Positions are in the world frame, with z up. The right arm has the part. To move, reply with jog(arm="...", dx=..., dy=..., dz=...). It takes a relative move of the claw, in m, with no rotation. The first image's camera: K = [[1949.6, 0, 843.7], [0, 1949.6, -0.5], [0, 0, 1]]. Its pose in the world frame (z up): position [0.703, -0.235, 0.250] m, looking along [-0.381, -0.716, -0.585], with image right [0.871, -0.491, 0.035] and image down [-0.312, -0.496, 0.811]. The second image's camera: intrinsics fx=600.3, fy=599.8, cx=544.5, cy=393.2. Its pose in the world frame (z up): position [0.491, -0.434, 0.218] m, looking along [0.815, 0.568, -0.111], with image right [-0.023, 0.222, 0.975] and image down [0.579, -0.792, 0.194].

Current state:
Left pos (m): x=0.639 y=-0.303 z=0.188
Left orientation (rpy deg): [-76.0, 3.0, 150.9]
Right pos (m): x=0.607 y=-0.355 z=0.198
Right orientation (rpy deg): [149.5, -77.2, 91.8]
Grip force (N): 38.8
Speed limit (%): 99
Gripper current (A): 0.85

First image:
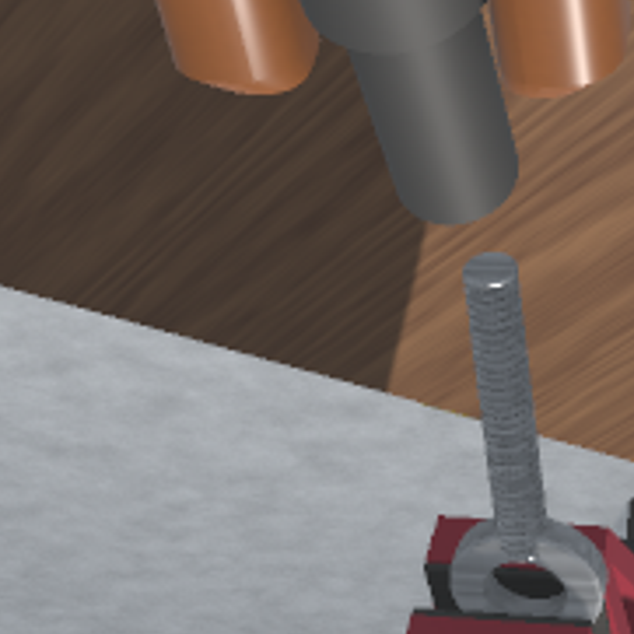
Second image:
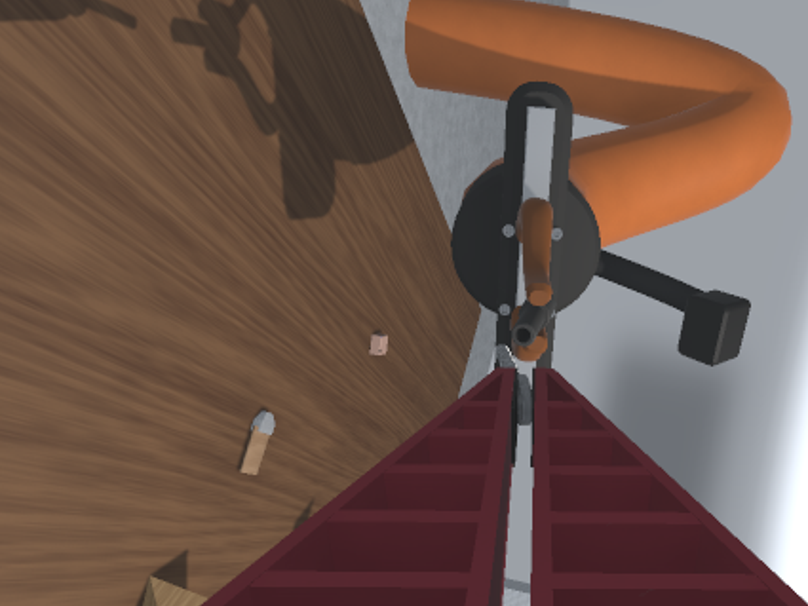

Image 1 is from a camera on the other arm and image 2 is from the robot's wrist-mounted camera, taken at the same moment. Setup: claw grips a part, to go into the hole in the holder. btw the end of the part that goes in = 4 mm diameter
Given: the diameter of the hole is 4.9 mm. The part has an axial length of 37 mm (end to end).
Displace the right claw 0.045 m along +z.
jog(arm="right", dx=0.000, dy=0.000, dz=0.045)

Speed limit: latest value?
99%
